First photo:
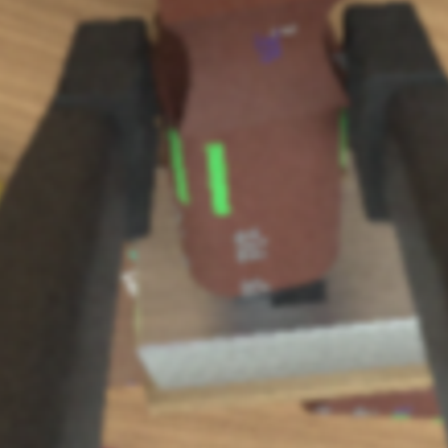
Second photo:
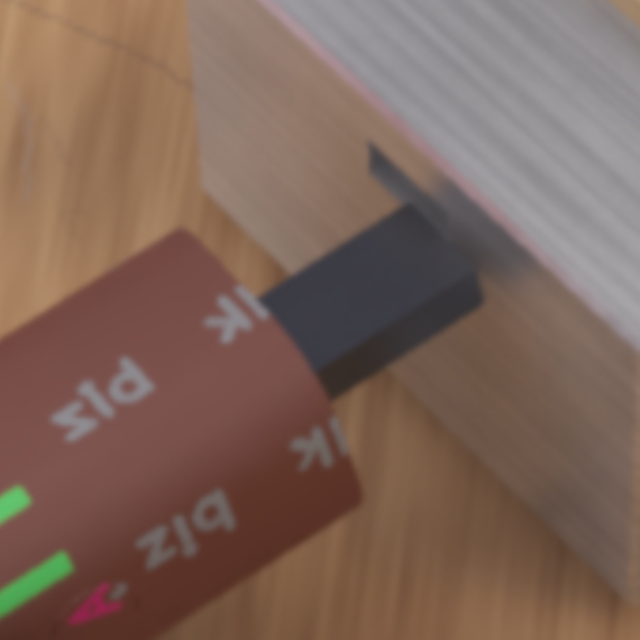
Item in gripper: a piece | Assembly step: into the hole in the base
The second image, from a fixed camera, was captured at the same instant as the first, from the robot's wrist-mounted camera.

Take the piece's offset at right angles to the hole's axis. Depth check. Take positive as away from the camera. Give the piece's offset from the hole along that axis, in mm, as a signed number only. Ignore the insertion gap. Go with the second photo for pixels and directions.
-2
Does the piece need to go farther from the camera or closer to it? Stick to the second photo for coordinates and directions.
Farther from the camera, by 2 mm.
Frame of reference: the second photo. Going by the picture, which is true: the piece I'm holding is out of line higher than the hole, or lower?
lower
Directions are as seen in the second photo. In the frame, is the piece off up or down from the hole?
down
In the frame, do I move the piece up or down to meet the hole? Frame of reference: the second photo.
up
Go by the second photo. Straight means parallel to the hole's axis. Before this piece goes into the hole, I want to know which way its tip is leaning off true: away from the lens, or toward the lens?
Toward the lens
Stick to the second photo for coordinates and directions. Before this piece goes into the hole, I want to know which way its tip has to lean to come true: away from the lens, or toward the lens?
Away from the lens
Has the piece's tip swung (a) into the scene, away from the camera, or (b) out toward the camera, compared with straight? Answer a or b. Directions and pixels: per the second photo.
b
